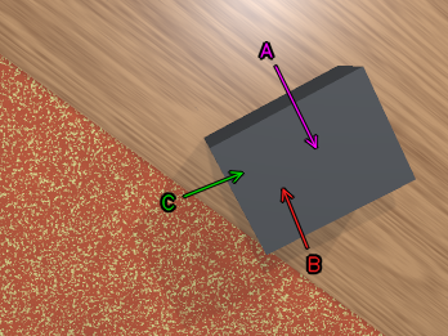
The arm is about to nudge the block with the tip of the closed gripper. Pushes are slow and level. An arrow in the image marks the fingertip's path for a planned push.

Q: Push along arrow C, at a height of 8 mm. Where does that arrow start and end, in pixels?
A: From [184, 196] to [241, 173]

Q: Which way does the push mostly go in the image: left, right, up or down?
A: right

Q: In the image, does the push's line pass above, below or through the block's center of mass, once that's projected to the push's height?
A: Through it

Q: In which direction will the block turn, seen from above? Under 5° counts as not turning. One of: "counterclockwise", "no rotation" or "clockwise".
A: no rotation
